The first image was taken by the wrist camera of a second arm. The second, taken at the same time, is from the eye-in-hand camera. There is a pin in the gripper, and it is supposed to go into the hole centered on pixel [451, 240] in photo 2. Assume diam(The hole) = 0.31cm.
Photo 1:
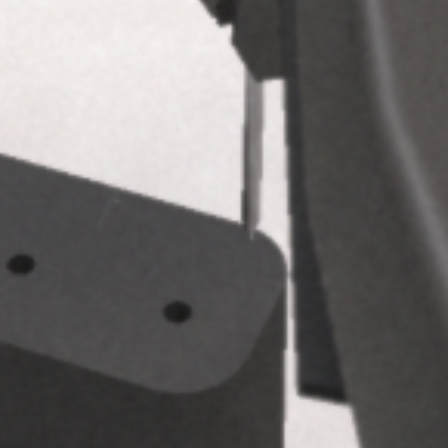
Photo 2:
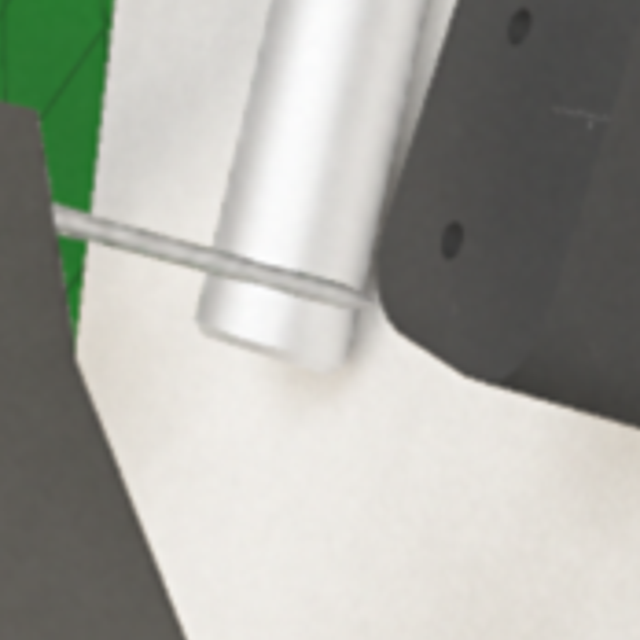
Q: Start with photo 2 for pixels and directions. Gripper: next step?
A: Tilt the pin's tail end 2.3° toward the camera, pivoting on its tip. Shift the pin 0.66 cm up in the image and 0.50 cm away from the camera. Then push it straight in.
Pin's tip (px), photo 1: (250, 238)
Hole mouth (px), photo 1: (177, 312)
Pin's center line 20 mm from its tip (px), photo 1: (254, 102)
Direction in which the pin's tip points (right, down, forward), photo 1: [0.00, 0.75, 0.66]
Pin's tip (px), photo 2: (377, 305)
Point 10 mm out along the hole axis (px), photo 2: (342, 206)
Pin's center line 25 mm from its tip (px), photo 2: (75, 224)
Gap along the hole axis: 0.79 cm
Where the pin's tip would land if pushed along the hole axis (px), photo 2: (467, 332)
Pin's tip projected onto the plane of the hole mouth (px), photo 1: (249, 290)
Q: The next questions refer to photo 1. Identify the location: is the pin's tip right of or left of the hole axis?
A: Right
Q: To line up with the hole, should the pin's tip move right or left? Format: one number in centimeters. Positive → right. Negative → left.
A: -0.76
